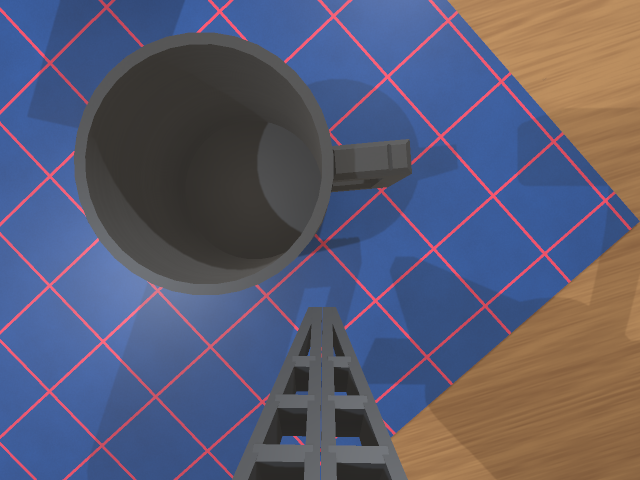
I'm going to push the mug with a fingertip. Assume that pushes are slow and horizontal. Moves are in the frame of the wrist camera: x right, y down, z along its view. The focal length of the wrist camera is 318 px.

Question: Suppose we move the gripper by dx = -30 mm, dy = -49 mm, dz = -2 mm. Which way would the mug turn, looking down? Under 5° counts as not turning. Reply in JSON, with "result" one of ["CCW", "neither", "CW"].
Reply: {"result": "neither"}

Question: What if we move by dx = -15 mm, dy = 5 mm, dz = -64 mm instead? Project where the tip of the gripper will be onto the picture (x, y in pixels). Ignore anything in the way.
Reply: (212, 462)

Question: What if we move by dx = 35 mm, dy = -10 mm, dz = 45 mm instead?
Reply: (394, 271)

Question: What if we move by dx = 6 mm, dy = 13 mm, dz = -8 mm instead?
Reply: (341, 362)

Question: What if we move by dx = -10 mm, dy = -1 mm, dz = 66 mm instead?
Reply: (303, 284)
